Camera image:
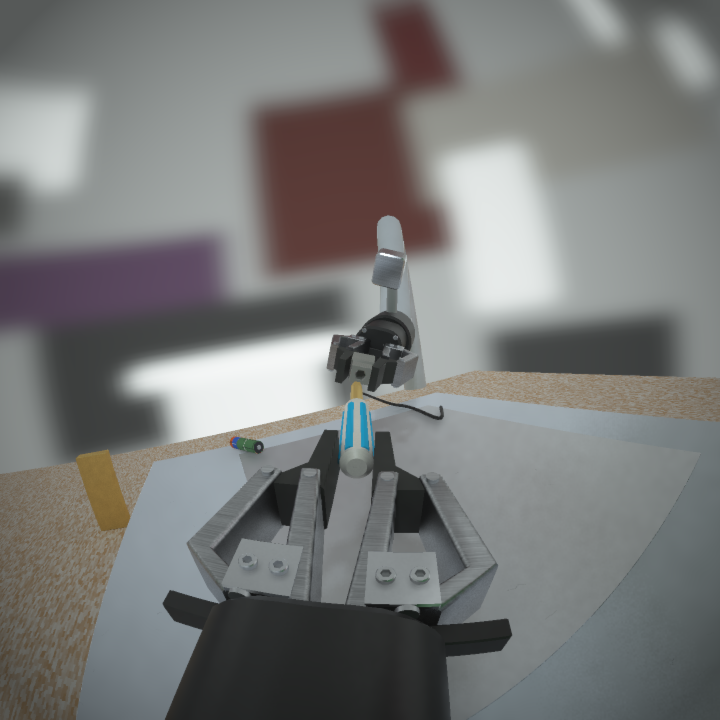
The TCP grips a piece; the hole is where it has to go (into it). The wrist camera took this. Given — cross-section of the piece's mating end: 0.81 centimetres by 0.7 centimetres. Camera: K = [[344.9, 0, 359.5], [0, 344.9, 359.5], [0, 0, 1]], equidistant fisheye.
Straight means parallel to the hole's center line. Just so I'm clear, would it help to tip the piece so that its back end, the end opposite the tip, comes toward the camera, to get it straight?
No

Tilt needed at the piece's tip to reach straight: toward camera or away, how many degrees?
Toward, 4°

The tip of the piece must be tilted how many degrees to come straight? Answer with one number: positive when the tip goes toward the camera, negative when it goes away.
+4°

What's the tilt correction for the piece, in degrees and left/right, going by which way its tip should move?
3° right
